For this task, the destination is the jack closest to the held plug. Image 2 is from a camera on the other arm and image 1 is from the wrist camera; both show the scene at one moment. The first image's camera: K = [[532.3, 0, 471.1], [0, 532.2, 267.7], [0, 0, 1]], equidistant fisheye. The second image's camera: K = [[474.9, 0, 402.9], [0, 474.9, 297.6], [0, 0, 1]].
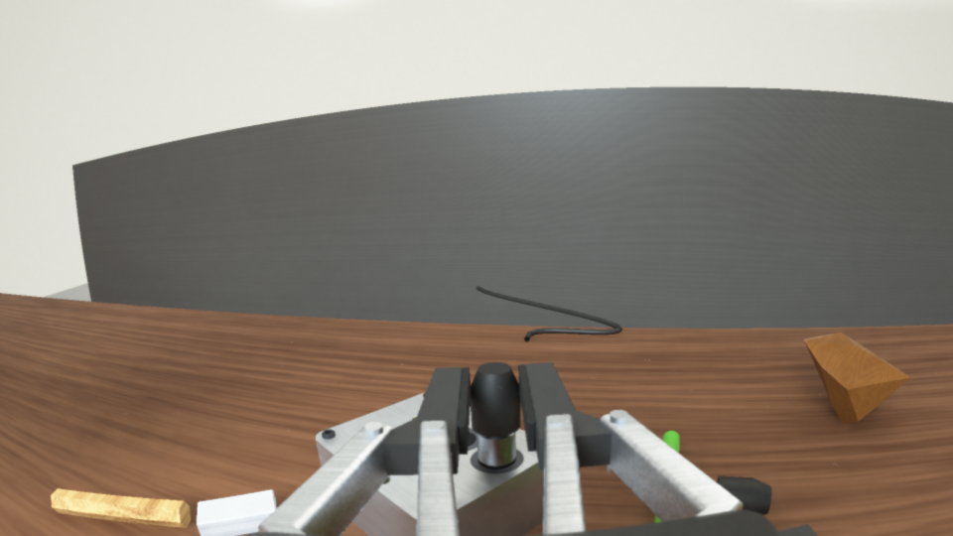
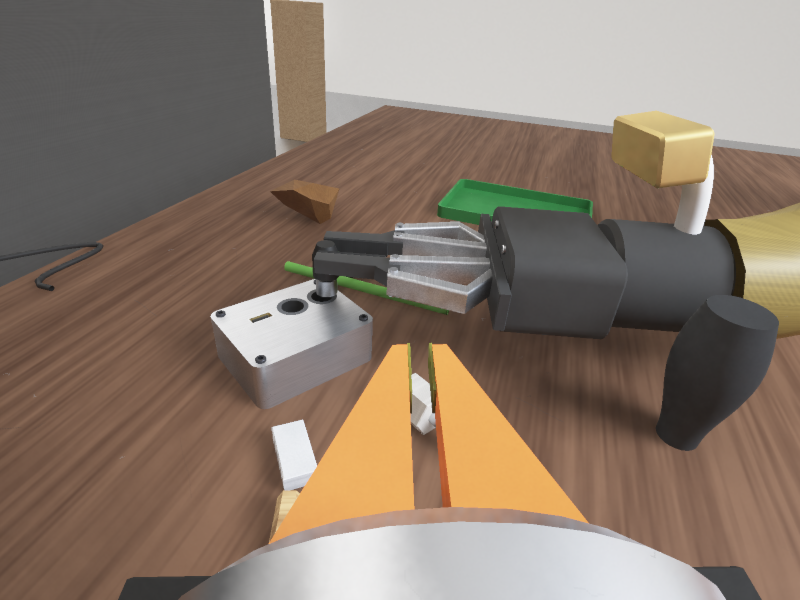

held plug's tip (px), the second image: (326, 294)
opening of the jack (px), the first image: (497, 459)
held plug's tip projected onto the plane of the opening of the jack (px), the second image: (326, 296)
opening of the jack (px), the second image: (321, 296)
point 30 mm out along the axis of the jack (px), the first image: (493, 381)
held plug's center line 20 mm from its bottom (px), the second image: (326, 265)
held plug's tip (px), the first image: (497, 460)
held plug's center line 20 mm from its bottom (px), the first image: (495, 409)
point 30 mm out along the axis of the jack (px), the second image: (320, 253)

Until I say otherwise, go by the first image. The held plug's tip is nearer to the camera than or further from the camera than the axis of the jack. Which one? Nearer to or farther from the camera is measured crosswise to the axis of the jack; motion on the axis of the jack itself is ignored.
nearer

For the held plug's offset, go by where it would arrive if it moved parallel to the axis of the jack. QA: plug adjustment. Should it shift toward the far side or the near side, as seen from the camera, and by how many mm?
Far side, 3.1 mm
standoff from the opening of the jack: 1.5 mm
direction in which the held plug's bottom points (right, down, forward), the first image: [0.04, 0.98, 0.21]

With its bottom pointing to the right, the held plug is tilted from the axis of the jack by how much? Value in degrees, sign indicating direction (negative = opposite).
-1
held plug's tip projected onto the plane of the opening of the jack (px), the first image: (497, 463)

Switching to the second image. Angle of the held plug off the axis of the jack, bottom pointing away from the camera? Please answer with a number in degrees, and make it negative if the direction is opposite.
-1

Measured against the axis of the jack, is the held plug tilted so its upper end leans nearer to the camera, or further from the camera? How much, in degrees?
1 deg further
